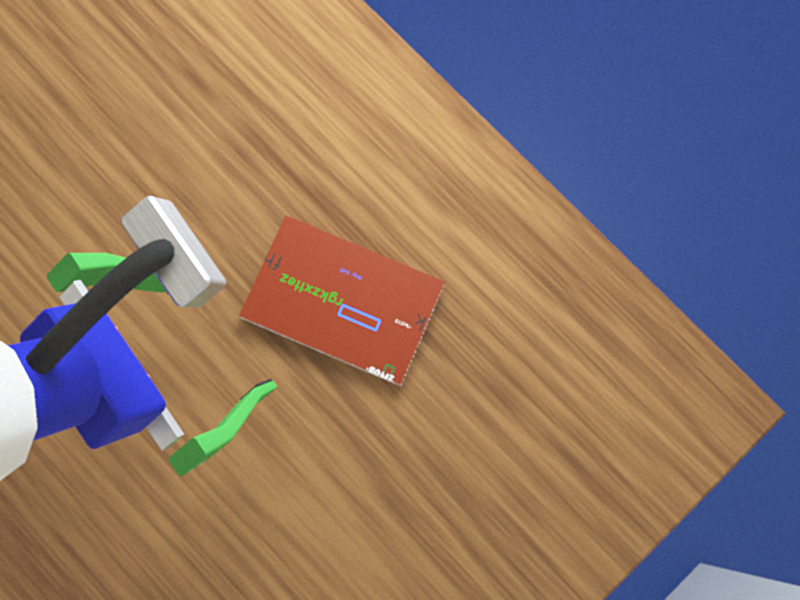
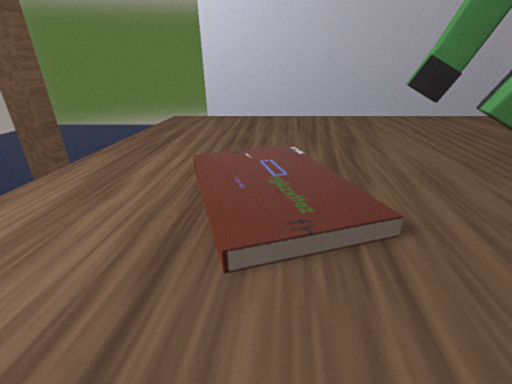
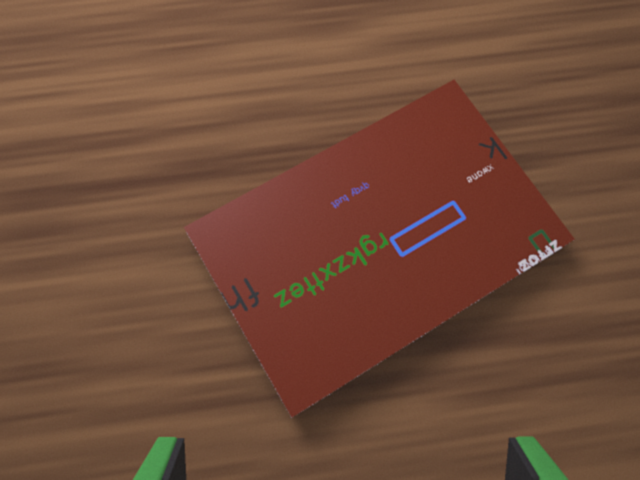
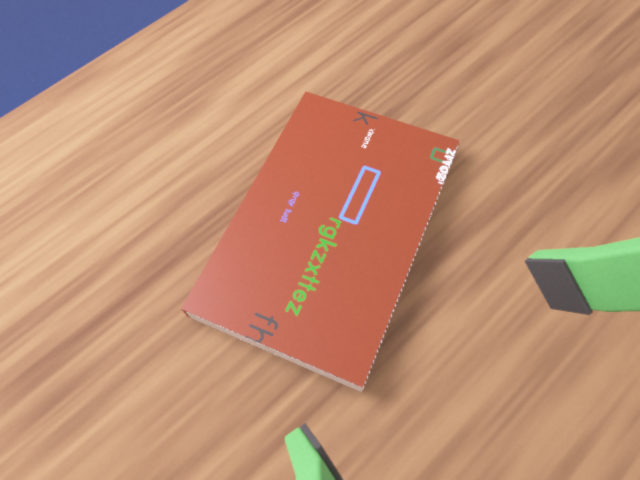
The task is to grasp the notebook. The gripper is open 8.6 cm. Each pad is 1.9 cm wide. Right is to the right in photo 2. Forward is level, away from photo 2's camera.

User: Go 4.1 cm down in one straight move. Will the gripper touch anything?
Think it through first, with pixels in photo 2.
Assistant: Path of the gripper's tip: (449, 104) to (426, 193)
Height above the table: 5.7 cm to 1.6 cm
Nothing is in the way.
Answer: No
